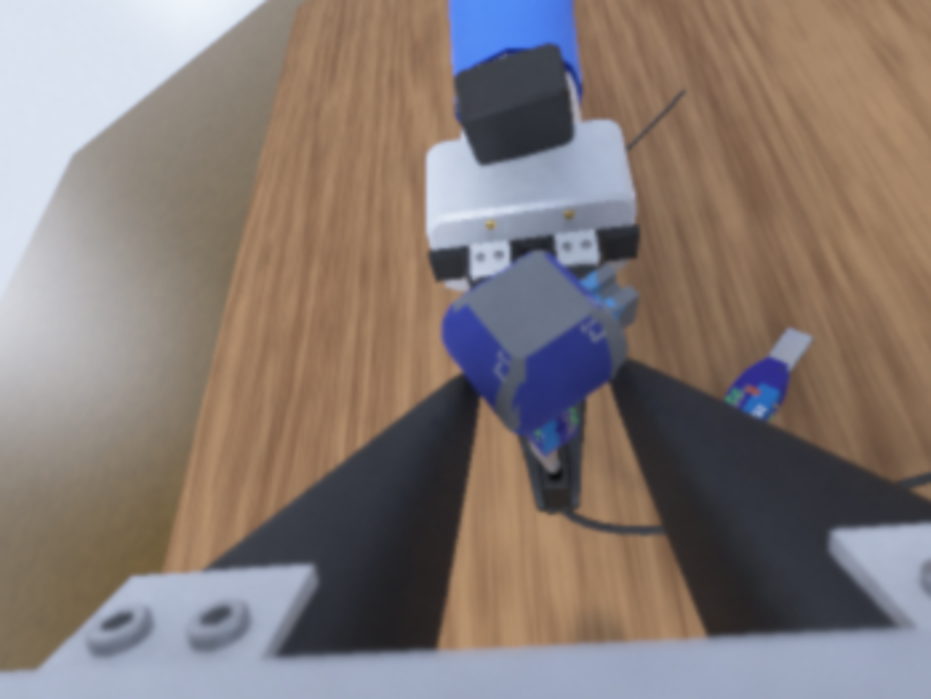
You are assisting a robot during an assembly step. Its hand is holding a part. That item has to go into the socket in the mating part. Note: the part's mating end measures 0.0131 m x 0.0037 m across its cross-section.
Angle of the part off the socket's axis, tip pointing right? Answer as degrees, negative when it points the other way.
0
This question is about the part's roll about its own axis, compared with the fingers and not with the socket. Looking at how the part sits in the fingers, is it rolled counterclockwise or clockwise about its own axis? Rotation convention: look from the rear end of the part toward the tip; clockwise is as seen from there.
Counterclockwise
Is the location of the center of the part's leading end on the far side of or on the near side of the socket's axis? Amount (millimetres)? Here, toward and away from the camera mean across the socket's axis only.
4 mm to the near side
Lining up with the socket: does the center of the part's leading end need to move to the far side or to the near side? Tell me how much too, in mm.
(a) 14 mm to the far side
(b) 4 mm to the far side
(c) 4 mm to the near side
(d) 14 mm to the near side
b
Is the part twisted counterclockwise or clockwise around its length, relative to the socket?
Counterclockwise
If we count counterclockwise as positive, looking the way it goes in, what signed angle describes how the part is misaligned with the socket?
32°
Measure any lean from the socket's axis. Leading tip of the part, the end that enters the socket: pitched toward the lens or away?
Away
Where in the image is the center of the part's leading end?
(544, 456)
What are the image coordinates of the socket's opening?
(554, 463)
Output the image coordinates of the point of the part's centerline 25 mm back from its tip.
(541, 427)
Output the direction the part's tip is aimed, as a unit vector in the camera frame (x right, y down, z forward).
[0.14, 0.44, 0.89]
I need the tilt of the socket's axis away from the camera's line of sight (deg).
28
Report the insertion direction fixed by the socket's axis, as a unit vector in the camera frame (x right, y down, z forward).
[0.15, 0.58, 0.80]
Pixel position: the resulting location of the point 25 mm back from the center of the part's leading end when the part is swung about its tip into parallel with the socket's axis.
(539, 416)
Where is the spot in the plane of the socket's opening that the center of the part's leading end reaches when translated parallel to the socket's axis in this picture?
(546, 475)
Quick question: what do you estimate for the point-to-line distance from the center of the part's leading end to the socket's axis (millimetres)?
5
